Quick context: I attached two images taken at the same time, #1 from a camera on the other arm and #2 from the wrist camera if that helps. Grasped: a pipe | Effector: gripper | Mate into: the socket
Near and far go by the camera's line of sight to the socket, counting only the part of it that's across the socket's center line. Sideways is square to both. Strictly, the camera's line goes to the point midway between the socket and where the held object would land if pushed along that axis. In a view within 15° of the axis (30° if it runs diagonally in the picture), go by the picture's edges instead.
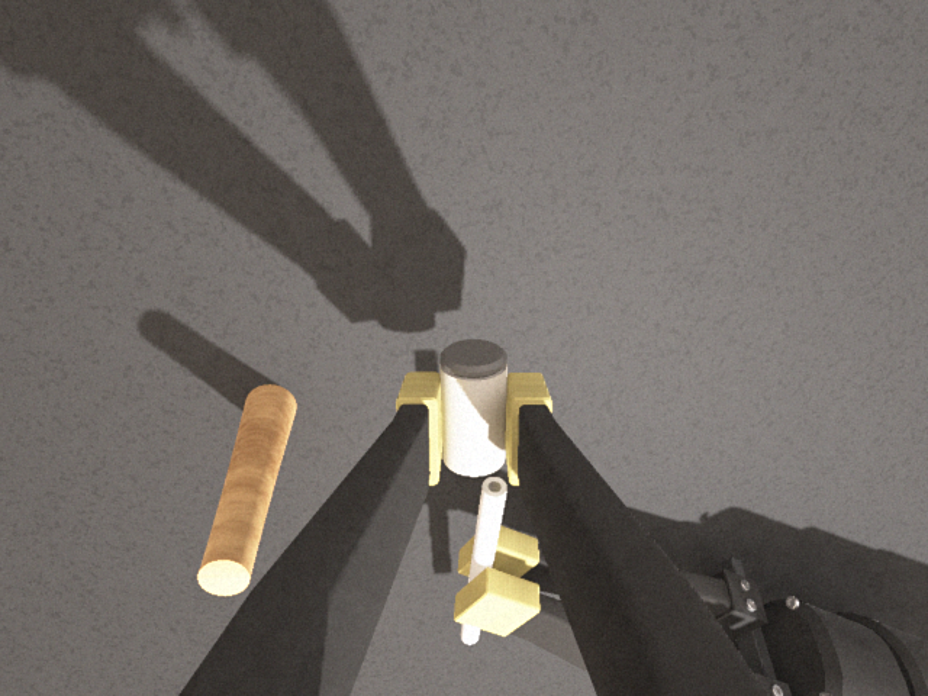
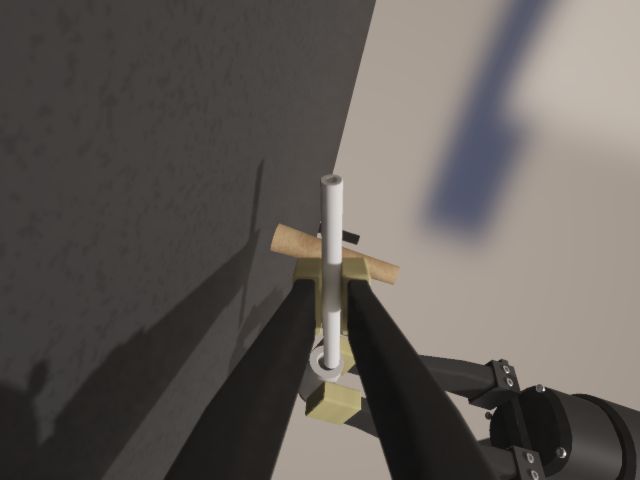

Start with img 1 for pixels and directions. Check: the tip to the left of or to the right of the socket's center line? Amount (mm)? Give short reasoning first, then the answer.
Tip at [494, 486], socket at [474, 456]
Gap along the axis ≈ 10.6 mm
Pushed straight in, it lands at [495, 456]
Its miss has a component of 21.2 px to the right
Scale that way ≈ 3.68 px/mm
Offset = 21.2 / 3.68 = 5.8 mm
Answer: right, 5.8 mm
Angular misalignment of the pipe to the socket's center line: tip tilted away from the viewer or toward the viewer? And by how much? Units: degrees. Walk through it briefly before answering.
Tip at [494, 486]
50 mm back along its center line: [479, 576]
If it were straight, that would be at [492, 611]
The difference has a component of 30.7 px away from the viewer
At about 2.5 px/mm, that's 30.7 / 2.5 = 12.3 mm
Its tail end leans asin(12.3 / 50) = 14° that way, so its tip points toward the viewer
Answer: toward, 14°
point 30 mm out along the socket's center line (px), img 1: [474, 539]
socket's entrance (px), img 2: [326, 361]
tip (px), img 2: [331, 361]
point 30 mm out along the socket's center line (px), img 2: [343, 327]
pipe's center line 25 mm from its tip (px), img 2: [331, 326]
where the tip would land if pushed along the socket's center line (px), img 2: [325, 372]
